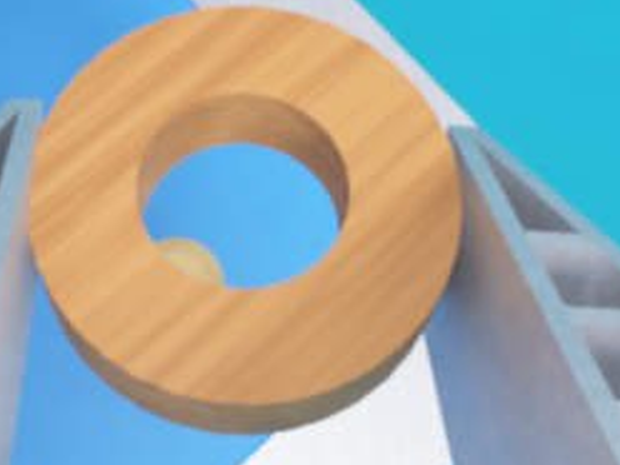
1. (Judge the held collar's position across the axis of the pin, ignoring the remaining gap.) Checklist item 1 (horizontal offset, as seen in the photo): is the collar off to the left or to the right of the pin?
Right
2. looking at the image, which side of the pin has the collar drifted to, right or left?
right
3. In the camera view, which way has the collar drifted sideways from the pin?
To the right
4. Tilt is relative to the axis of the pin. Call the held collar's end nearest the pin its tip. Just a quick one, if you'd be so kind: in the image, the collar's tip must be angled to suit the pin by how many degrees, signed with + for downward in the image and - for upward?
-15°
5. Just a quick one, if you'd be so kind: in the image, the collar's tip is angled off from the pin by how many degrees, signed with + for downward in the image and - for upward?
+15°
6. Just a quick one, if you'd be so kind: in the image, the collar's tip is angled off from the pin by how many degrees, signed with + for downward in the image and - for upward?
+15°
